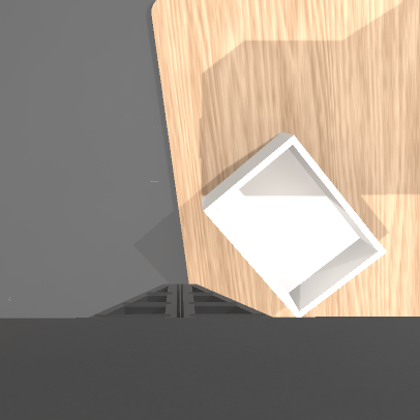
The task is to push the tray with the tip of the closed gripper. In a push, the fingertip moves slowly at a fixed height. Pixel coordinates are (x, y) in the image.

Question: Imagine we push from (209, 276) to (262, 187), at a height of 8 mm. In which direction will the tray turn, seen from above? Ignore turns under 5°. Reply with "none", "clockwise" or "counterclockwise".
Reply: clockwise
